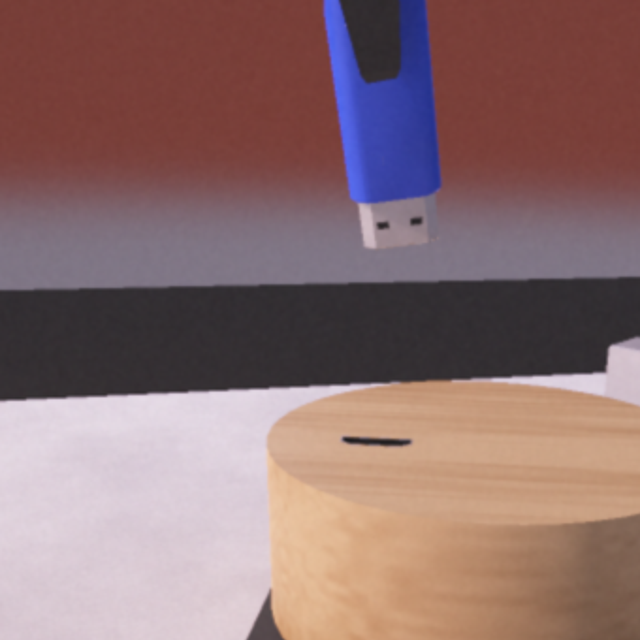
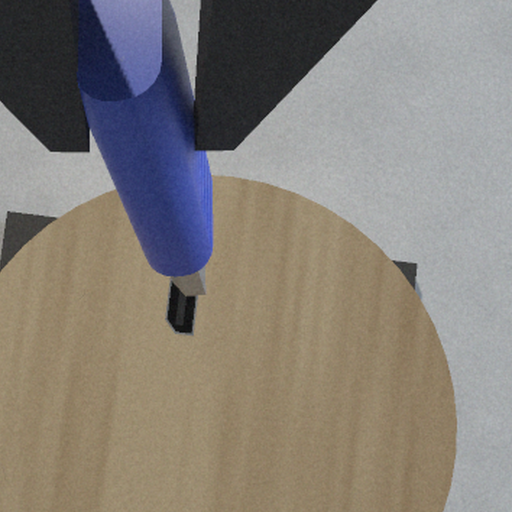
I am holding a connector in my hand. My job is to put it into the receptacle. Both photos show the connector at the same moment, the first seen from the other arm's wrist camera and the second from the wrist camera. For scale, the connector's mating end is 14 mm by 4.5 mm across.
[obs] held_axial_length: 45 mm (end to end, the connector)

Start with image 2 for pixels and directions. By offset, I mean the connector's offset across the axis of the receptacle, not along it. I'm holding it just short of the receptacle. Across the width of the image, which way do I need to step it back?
To the right.
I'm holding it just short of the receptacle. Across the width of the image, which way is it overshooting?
To the left.
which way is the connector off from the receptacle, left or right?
left
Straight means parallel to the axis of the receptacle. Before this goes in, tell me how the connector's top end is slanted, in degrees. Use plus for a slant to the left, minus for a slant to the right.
+12.3°
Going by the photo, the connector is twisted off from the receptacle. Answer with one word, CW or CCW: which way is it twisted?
CCW
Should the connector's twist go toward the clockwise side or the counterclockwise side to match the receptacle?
clockwise
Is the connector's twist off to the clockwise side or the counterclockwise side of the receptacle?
counterclockwise
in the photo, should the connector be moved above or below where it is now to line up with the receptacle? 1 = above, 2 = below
1
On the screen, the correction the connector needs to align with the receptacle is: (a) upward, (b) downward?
(a) upward
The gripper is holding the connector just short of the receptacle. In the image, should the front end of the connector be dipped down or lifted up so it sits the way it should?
up
